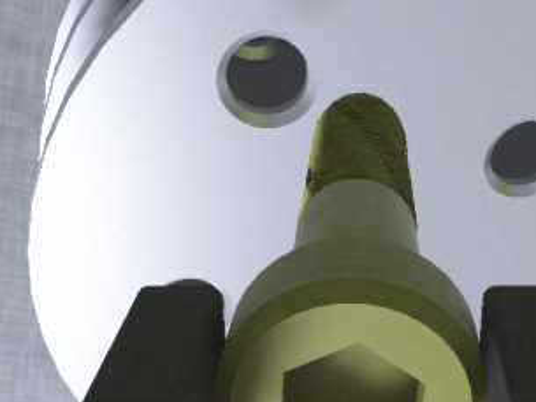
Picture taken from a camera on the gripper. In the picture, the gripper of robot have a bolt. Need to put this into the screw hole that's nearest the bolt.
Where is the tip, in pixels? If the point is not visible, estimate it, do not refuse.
(359, 139)
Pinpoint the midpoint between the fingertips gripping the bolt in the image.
(353, 368)
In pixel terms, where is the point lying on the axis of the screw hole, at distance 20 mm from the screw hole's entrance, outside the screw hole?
(279, 135)
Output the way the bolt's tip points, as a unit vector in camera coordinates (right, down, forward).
[0.00, -0.54, 0.84]
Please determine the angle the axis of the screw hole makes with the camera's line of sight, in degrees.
28
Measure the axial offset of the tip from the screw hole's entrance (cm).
3.09
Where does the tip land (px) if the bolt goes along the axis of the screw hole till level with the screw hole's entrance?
(333, 55)
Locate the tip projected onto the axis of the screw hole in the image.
(286, 168)
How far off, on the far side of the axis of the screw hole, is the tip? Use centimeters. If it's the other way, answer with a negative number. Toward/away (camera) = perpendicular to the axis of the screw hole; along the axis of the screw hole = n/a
-0.18
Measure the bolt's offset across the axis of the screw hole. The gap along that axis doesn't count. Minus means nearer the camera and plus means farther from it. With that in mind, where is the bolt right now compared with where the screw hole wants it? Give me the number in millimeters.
-1.8 mm
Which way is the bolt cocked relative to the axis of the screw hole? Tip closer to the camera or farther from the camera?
Farther
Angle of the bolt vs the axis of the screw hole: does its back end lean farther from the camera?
No
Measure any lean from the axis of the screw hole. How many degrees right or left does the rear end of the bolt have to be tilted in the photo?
7° right.
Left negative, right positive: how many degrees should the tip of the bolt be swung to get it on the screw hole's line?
-7°
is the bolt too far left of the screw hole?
no
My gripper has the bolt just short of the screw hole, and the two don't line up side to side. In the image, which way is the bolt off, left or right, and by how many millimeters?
Right, 13.6 mm
